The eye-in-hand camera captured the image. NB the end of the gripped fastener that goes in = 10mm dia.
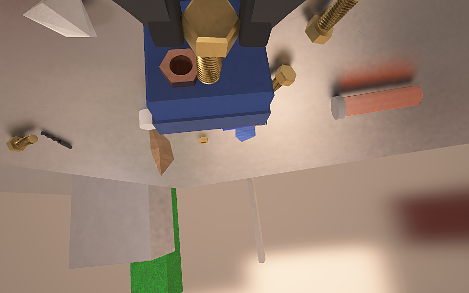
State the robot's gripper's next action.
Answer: Tilt the gripped fastener's rear end 3° to the left and 3° further from the camera, pivoting on its tip. Shift the gripped fastener 11.2 mm to the left and 13.3 mm further from the camera. Then slide it straight in.
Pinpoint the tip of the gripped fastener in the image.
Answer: (208, 74)
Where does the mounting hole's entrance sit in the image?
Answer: (181, 65)
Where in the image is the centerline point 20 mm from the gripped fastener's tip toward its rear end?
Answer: (209, 44)
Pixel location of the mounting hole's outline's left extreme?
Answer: (169, 66)
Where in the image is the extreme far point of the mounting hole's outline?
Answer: (179, 55)
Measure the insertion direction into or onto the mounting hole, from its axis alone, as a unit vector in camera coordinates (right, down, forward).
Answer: [-0.07, 0.26, 0.96]
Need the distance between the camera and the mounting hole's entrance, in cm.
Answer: 12.5 cm
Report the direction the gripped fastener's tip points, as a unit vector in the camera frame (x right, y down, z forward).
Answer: [-0.13, 0.21, 0.97]
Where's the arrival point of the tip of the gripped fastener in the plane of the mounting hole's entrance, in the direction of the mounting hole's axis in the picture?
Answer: (209, 87)
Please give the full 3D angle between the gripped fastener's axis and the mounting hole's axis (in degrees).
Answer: 5°
